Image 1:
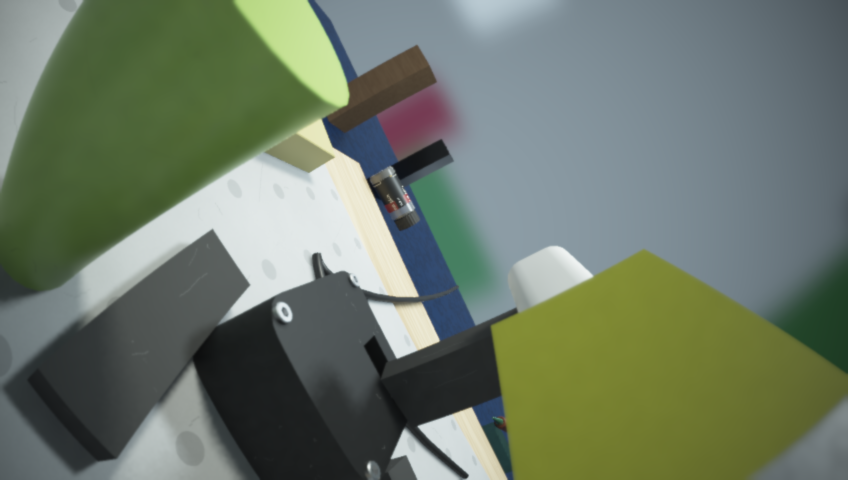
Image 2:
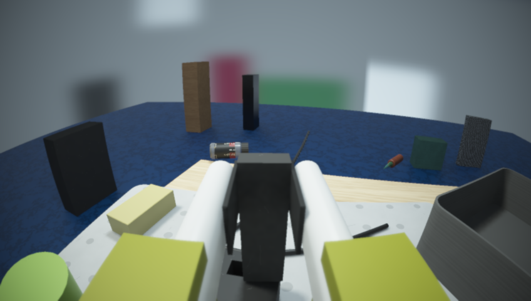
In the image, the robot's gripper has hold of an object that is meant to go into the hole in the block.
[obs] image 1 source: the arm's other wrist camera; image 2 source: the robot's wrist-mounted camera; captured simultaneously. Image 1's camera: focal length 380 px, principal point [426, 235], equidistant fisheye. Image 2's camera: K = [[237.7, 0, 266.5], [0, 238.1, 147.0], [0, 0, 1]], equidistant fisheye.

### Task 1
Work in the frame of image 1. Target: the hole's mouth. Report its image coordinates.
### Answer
[384, 369]

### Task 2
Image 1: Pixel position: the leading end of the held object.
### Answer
[399, 395]

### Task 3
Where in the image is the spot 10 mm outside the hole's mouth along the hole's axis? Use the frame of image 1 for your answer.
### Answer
[407, 360]

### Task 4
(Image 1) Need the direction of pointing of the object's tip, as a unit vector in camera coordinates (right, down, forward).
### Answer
[-0.89, 0.43, 0.16]

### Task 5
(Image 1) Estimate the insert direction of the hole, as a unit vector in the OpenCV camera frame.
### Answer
[-0.88, 0.44, 0.17]

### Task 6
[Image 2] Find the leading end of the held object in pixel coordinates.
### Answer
[263, 274]

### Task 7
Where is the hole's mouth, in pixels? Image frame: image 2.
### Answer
[247, 269]

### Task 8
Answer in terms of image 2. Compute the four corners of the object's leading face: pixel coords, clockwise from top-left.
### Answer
[244, 267], [281, 267], [282, 281], [243, 281]

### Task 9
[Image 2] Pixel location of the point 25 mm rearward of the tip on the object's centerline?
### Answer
[263, 246]

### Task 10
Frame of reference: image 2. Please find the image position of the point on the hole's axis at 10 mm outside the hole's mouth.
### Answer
[246, 259]

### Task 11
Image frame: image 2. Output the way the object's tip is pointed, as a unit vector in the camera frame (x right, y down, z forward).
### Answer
[-0.01, 0.94, 0.33]

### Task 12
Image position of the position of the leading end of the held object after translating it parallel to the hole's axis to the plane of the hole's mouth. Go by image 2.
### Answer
[263, 276]

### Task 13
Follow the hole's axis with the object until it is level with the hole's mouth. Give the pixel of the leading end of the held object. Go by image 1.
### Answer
[395, 396]

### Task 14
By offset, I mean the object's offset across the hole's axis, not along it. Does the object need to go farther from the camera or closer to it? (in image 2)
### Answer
Farther from the camera, by 6 mm.

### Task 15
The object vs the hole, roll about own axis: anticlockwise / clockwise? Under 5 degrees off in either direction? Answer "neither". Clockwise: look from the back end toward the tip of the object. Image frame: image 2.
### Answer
anticlockwise

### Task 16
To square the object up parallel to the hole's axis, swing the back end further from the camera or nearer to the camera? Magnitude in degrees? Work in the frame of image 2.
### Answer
0.6 degrees nearer

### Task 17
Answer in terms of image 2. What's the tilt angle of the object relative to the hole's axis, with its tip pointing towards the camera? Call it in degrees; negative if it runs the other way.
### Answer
+0.6

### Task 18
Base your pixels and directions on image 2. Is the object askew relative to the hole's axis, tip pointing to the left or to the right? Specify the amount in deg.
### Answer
0.6 degrees left

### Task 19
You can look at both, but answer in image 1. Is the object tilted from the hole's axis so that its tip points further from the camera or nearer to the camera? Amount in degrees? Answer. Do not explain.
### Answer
0.8 degrees nearer

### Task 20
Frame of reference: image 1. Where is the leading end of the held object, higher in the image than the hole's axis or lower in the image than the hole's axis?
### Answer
lower
